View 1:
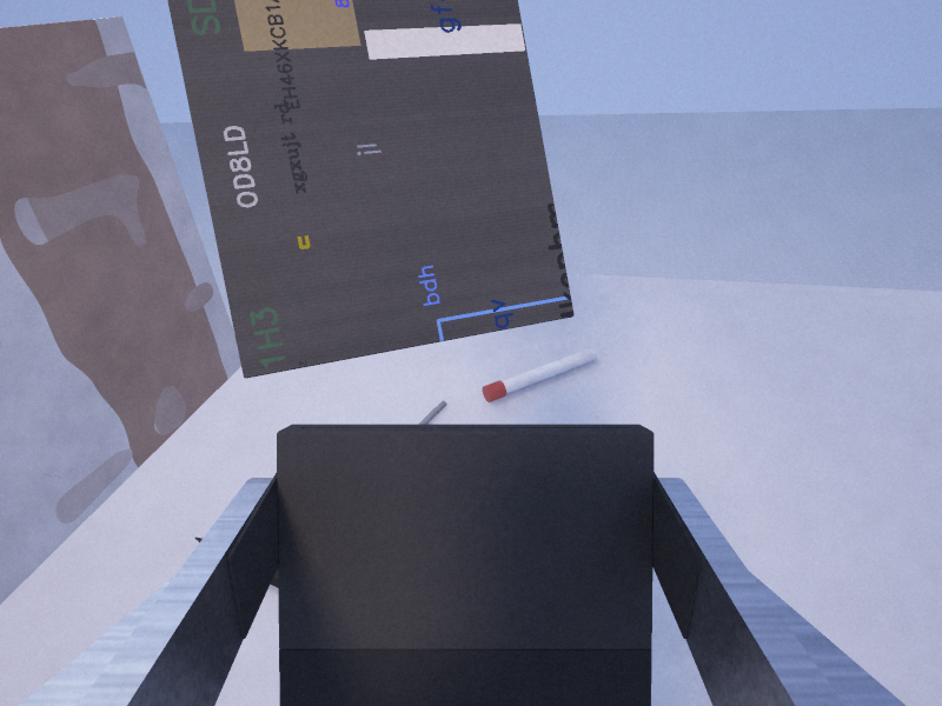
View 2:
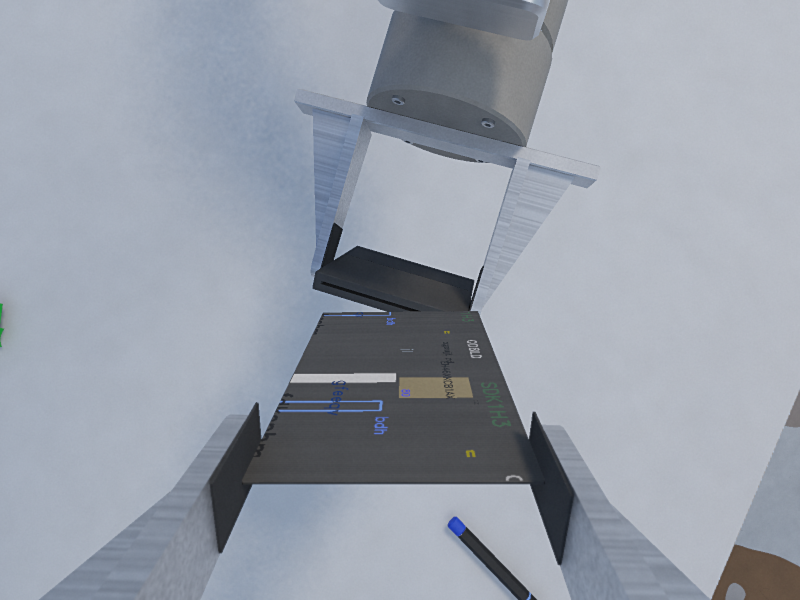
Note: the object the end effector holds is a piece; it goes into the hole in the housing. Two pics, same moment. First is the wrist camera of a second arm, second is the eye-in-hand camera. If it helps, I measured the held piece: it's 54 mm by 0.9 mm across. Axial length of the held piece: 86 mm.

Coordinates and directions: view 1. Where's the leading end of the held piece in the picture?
(421, 345)
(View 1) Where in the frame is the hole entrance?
(465, 427)
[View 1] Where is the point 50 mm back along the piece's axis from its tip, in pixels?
(361, 33)
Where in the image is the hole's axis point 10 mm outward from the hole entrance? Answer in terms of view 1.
(465, 367)
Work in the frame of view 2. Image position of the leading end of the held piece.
(400, 312)
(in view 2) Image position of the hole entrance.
(387, 302)
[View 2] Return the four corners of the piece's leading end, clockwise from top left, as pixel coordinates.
(327, 312), (473, 310), (473, 313), (327, 314)
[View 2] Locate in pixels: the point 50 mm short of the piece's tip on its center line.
(397, 383)
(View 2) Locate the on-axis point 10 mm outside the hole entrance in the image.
(381, 310)
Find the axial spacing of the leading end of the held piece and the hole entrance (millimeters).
14 mm
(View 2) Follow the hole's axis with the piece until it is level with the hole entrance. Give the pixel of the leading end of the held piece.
(407, 301)
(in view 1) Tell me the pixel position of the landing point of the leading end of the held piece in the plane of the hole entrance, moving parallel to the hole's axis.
(421, 430)
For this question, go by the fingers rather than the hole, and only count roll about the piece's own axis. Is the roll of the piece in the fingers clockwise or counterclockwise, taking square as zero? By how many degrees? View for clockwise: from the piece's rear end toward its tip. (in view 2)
Counterclockwise, 2 deg
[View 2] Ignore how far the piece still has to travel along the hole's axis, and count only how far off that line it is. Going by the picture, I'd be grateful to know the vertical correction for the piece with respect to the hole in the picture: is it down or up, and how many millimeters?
Down, 1 mm
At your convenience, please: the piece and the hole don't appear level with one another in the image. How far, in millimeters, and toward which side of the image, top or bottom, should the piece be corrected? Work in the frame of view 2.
Toward the bottom, 1 mm
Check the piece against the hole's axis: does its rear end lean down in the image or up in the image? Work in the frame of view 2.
Down
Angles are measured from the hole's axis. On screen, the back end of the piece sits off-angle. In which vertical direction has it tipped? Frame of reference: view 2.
Down
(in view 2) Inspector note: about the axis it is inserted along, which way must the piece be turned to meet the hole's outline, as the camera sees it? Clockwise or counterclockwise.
clockwise
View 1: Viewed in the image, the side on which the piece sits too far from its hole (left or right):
Left
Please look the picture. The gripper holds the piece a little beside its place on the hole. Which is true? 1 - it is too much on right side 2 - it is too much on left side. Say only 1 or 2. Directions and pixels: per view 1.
2
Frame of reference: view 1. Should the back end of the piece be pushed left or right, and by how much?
Right, 11°
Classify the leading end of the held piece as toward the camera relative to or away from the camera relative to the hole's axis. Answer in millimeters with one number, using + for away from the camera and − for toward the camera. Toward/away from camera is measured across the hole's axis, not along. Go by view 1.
-2
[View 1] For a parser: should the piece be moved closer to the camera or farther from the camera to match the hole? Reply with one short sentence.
It should be moved farther from the camera.
